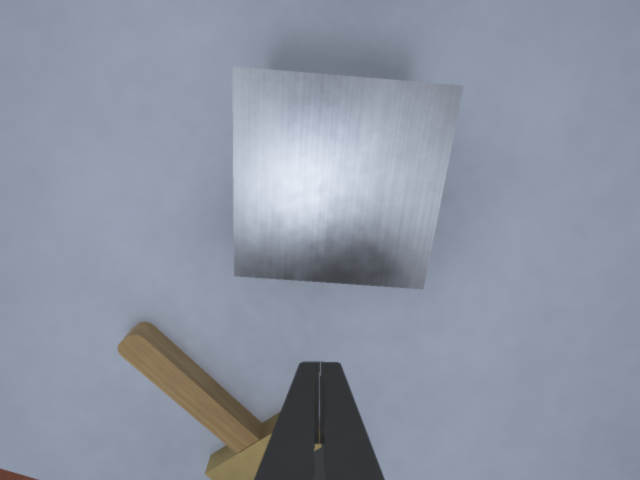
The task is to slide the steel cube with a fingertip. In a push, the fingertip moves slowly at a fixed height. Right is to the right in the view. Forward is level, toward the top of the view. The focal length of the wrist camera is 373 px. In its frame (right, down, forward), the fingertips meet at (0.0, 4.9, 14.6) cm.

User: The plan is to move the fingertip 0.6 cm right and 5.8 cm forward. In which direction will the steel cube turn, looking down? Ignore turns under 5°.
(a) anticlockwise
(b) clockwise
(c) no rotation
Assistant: c

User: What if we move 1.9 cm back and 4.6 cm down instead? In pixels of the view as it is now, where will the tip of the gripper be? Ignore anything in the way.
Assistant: (320, 336)

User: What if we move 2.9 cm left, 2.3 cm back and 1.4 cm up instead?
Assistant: (243, 439)

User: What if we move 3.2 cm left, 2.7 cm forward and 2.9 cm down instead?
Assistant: (248, 270)
